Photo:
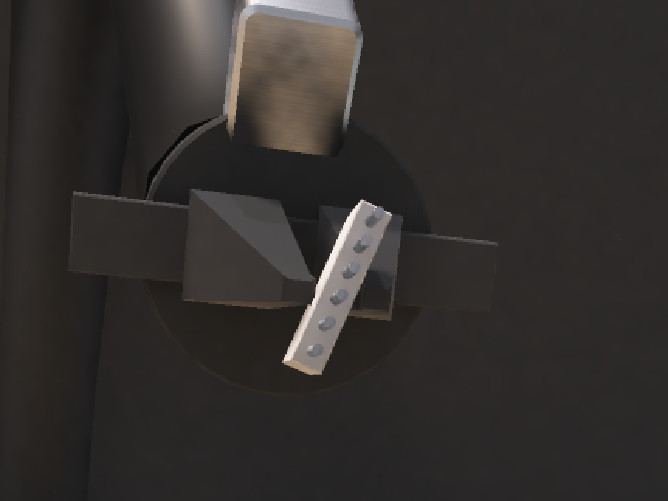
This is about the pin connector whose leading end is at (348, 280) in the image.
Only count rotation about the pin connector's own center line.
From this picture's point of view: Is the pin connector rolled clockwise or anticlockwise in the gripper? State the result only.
Clockwise
